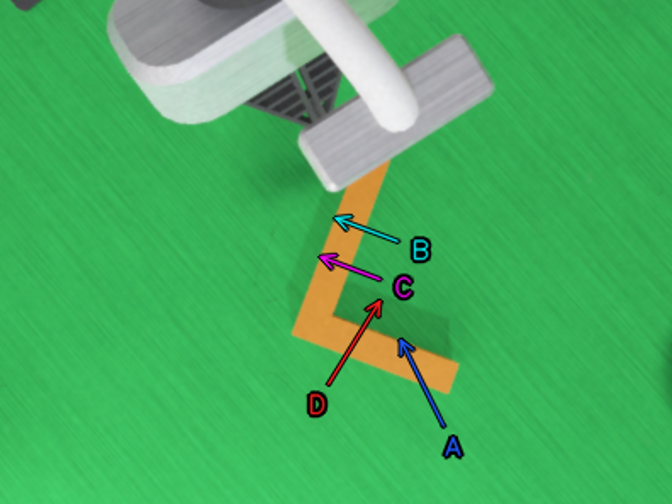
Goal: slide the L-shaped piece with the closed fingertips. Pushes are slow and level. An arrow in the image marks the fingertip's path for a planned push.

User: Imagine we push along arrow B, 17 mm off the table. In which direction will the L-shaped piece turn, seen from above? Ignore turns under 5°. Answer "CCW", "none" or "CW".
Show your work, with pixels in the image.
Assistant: The push goes from (397, 241) to (335, 218).
In the image, it goes mostly left.
The center of mass is at (361, 275).
The push's line passes above the center of mass.
Pushing left, above the center of mass, turns it counterclockwise.
Answer: CCW
